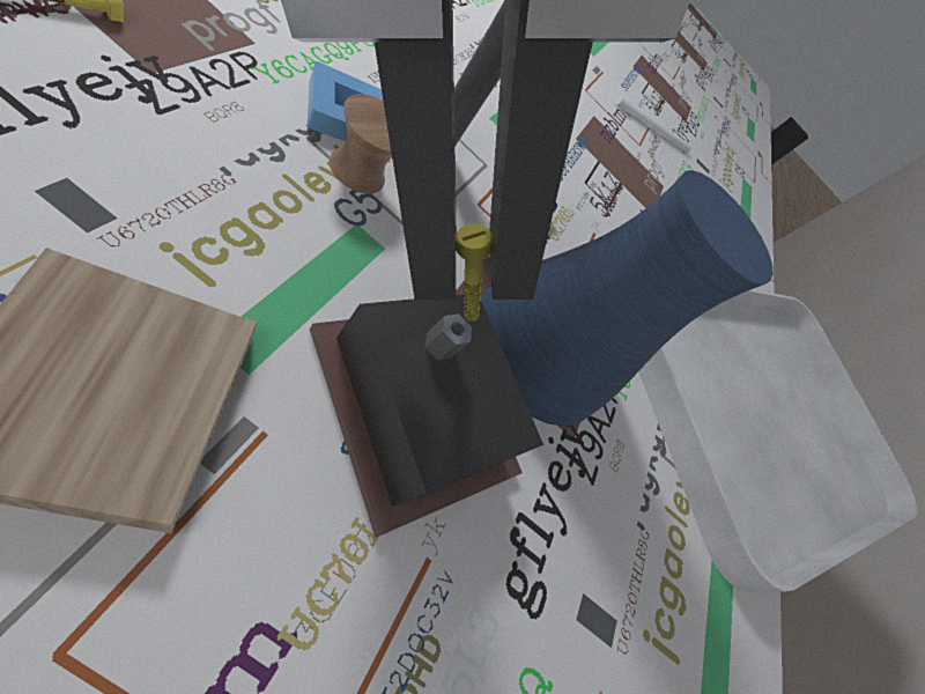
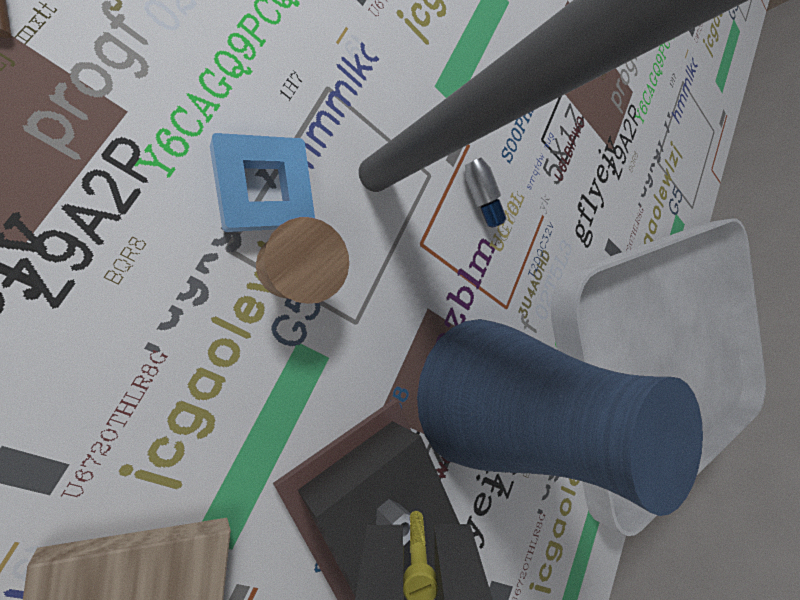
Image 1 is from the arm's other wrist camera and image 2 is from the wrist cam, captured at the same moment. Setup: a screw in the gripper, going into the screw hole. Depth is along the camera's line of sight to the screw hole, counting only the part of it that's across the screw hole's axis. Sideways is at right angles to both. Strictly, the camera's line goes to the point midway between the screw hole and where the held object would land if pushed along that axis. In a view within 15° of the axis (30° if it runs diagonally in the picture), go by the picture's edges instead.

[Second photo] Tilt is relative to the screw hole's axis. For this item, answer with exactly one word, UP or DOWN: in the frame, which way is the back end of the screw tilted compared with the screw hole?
DOWN

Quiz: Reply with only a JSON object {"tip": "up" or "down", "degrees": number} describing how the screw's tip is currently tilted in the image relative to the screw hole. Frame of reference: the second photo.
{"tip": "up", "degrees": 22}

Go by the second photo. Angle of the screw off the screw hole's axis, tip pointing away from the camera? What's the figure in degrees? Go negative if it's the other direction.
+22

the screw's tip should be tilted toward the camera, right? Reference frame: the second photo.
yes

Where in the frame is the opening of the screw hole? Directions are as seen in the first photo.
(457, 328)

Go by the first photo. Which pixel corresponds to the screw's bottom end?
(471, 315)

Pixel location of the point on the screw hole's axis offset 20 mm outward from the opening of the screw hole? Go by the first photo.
(492, 297)

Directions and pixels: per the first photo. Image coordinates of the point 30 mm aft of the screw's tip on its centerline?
(473, 253)

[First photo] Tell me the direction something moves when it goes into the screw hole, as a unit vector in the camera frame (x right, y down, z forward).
[-0.51, 0.43, 0.75]

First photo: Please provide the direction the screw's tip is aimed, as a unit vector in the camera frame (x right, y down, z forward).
[0.00, 0.49, 0.87]

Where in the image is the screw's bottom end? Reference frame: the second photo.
(416, 517)

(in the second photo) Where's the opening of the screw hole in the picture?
(403, 529)

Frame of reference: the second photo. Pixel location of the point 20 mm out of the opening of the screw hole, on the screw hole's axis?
(435, 559)

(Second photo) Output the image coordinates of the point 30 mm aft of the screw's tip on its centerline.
(419, 573)

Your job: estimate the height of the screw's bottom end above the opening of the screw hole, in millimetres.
3.0 mm

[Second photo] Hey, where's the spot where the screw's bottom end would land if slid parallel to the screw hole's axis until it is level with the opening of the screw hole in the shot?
(411, 513)

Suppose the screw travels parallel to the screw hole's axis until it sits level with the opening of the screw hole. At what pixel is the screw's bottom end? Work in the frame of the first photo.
(466, 319)
